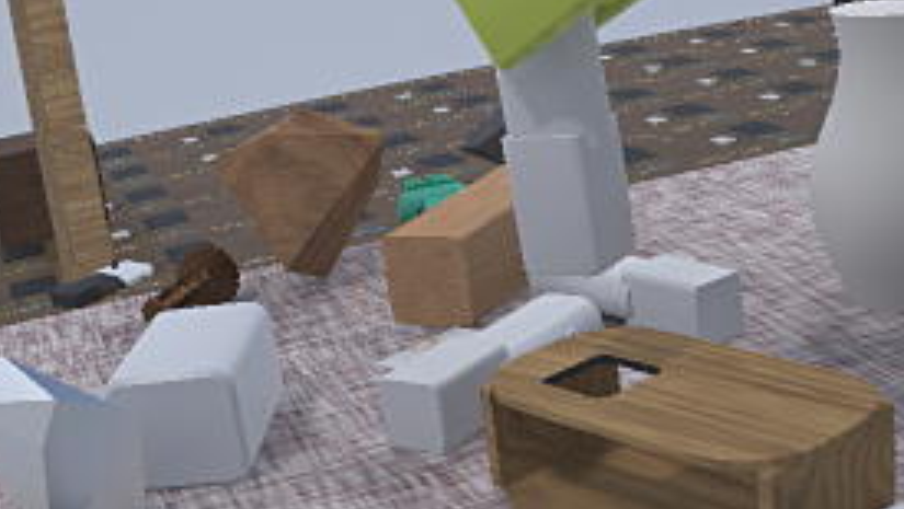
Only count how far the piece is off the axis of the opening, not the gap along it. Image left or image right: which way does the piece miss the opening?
Image left
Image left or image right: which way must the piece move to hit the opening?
Image right
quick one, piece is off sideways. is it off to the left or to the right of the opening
to the left
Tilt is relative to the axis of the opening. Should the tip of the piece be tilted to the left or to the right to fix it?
The tip should be tilted to the left.
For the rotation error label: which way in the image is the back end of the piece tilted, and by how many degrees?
Left, 3°
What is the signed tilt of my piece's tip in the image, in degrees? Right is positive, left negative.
3°
